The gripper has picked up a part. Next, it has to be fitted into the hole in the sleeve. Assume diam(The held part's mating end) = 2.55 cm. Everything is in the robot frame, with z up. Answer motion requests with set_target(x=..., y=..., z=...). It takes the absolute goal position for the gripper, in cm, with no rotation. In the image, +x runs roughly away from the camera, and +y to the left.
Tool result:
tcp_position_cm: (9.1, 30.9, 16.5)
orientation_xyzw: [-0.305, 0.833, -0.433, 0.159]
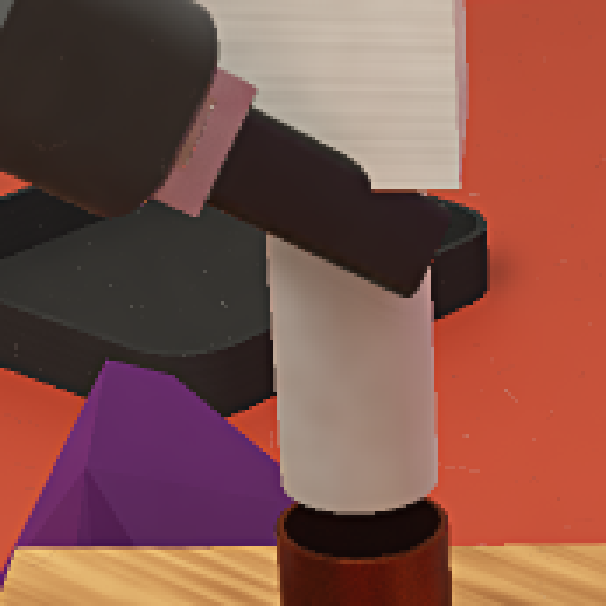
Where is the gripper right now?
(9.1, 30.9, 16.5)
